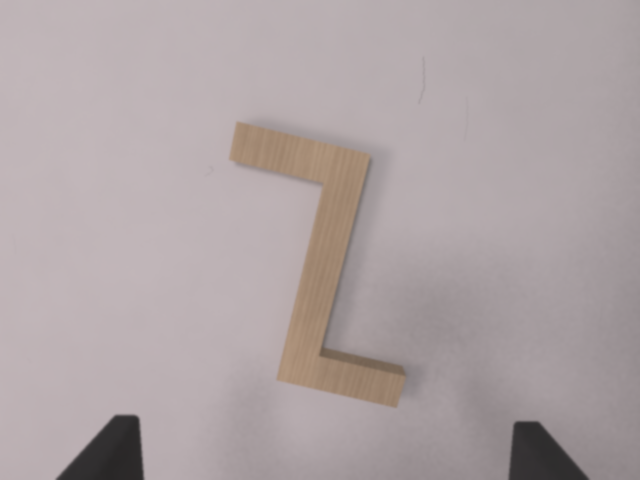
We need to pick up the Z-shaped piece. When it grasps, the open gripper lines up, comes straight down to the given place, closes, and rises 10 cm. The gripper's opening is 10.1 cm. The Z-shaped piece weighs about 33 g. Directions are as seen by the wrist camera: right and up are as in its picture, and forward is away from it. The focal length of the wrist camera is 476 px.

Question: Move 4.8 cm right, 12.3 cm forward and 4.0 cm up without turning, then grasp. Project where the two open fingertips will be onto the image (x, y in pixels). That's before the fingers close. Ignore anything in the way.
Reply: (317, 274) and (507, 276)

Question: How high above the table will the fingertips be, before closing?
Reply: 0.5 cm

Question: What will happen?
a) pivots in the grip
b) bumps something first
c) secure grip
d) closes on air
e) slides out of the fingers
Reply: b

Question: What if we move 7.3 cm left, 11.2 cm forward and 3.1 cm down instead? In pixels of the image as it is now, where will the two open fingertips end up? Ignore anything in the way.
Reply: (81, 414) and (278, 417)

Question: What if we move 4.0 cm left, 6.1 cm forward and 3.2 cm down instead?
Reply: (99, 463) and (349, 468)

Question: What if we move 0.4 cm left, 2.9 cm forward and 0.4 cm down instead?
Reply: (164, 422) and (464, 427)

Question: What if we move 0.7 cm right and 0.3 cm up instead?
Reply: (168, 438) and (536, 445)

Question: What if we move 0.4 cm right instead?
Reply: (155, 449) and (524, 456)
